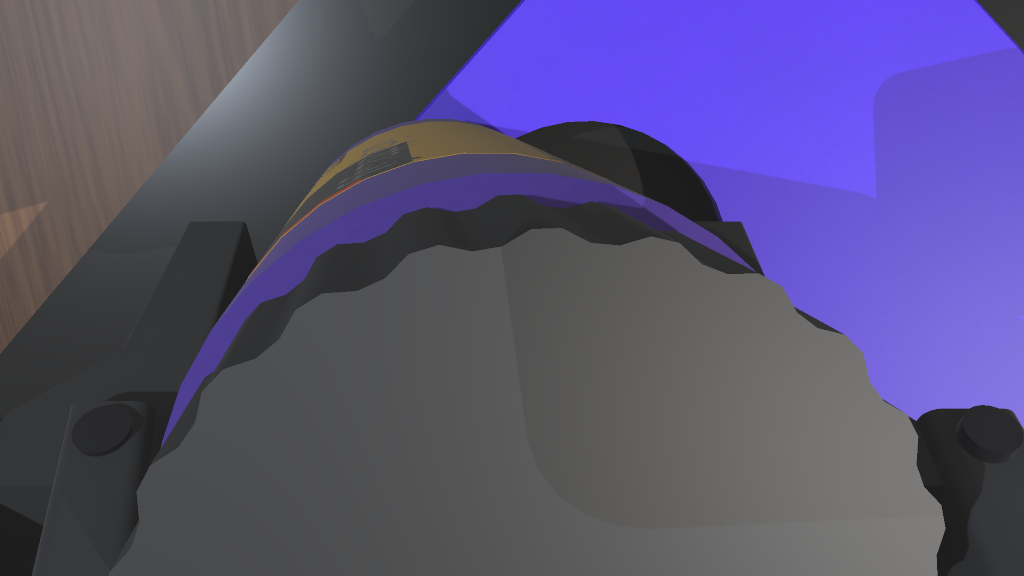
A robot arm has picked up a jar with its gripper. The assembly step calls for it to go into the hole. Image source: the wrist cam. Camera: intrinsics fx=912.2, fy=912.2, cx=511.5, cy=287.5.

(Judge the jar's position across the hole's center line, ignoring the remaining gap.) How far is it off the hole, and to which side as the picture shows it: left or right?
22 mm to the left
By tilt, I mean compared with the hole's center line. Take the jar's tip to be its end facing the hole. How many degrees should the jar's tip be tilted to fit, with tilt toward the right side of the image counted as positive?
7.6°
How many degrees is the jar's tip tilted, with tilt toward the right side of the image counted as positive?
-7.6°
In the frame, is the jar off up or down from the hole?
up
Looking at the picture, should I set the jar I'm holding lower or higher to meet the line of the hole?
lower
